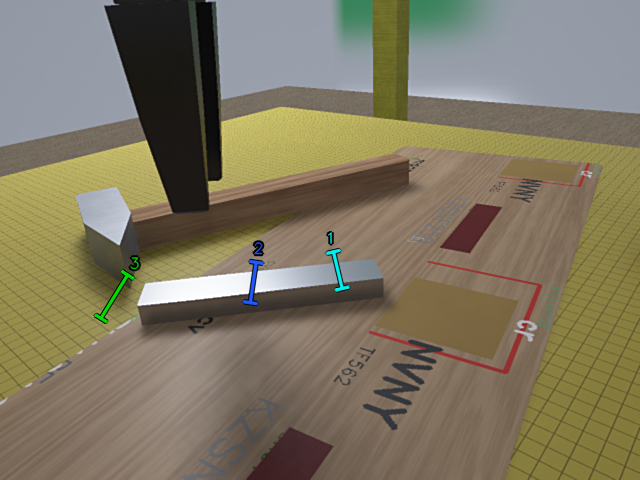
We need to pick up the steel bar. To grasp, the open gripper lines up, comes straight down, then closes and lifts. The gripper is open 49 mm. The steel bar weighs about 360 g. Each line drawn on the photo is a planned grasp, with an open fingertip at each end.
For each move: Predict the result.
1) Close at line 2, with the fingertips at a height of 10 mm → It's held firmly, and lifts cleanly.
